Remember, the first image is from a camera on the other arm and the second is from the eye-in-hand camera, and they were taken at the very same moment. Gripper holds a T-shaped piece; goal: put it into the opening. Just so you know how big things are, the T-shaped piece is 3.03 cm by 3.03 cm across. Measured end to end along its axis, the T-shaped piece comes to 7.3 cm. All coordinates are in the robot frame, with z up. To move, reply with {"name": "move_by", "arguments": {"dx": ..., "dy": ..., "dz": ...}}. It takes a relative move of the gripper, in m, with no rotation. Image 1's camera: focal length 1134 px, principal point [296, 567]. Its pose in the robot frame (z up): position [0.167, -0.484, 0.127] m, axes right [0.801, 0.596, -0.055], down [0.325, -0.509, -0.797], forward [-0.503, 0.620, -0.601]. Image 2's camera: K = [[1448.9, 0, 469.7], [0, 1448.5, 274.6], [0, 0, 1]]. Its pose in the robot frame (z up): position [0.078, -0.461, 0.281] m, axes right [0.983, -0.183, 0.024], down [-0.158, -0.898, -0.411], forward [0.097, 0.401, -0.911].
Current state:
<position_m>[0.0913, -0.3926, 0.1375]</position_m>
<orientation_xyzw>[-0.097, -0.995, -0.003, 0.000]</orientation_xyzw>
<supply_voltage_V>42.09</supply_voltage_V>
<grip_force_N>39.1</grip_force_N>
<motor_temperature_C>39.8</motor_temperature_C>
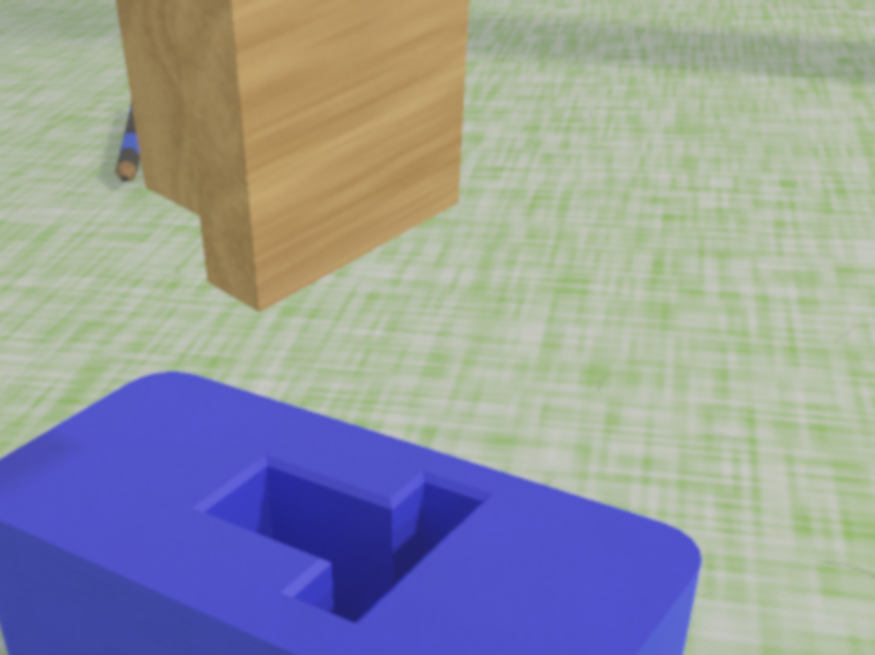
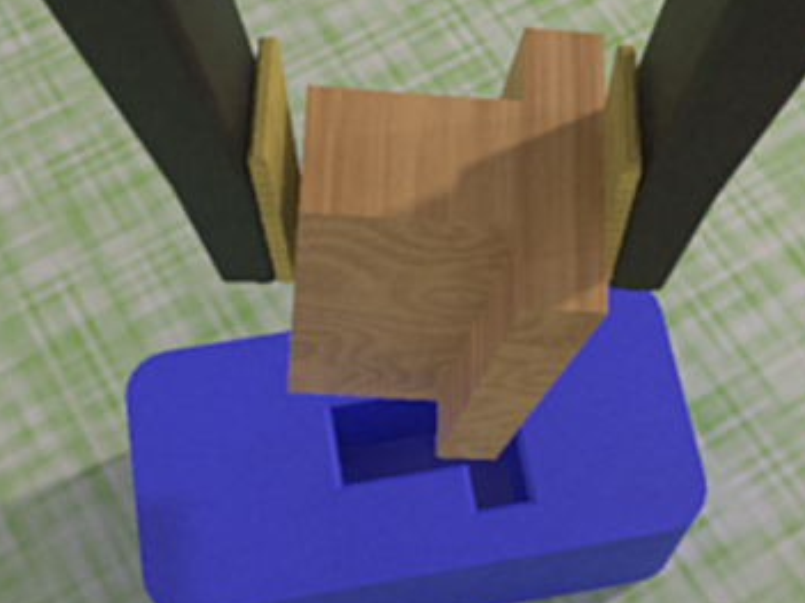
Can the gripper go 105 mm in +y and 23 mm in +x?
{"name": "move_by", "arguments": {"dx": 0.0230, "dy": 0.1050, "dz": 0.0000}}
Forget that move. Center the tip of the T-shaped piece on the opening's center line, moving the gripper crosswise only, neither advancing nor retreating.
{"name": "move_by", "arguments": {"dx": 0.0046, "dy": 0.0013, "dz": 0.0000}}
